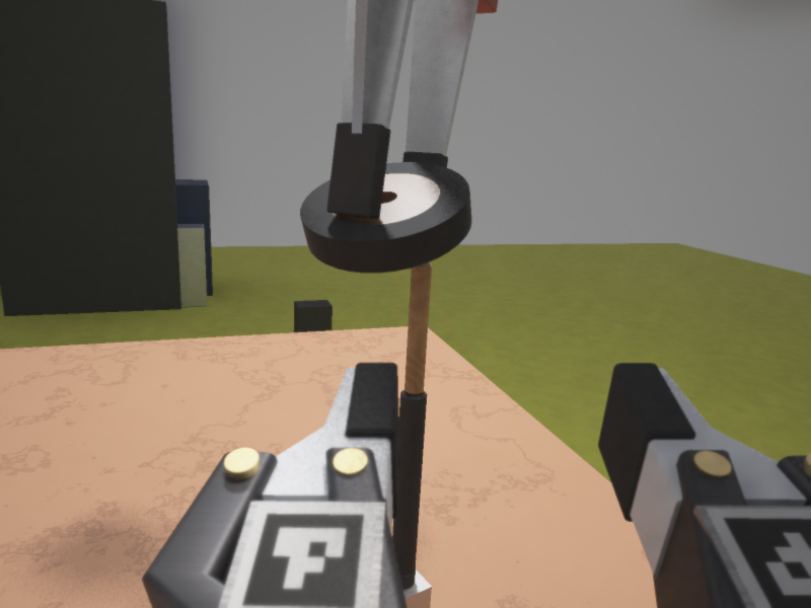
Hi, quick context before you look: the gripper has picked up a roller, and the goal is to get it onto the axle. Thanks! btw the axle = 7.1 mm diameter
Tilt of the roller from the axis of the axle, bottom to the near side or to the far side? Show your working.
If it were straight, the roller would be seen about 82° from end-on
It's seen about 62° from end-on
Its top leans 82 - 62 = 20° to the near side, so its bottom points to the far side
So: Far side
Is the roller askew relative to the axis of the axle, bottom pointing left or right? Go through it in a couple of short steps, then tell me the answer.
Bottom at (389, 228)
10 mm back along its center line: (384, 200)
If it were straight, that would be at (390, 196)
The difference has a component of 5.6 px left
At about 3.27 px/mm, that's 5.6 / 3.27 = 1.7 mm
Its top leans asin(1.7 / 10) = 10° that way, so its bottom points right
So: Right
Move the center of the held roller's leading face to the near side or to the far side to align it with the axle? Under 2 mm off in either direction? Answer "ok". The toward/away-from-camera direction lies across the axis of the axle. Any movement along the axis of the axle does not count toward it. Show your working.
Bottom at (389, 228), axle at (421, 262)
Gap along the axis ≈ 13.3 mm
Pushed straight on, it lands at (387, 270)
Its miss has a component of 9.9 px to the near side
Scale that way ≈ 0.62 px/mm
Offset = 9.9 / 0.62 = 16.0 mm
So: Far side
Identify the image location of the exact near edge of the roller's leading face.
(390, 273)
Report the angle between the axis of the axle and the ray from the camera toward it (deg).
79°
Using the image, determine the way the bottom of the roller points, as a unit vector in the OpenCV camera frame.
[0.13, 0.80, 0.58]
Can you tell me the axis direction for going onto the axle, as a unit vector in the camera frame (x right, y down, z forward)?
[-0.05, 0.96, 0.27]
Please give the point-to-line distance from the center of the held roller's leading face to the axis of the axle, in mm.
19.5 mm
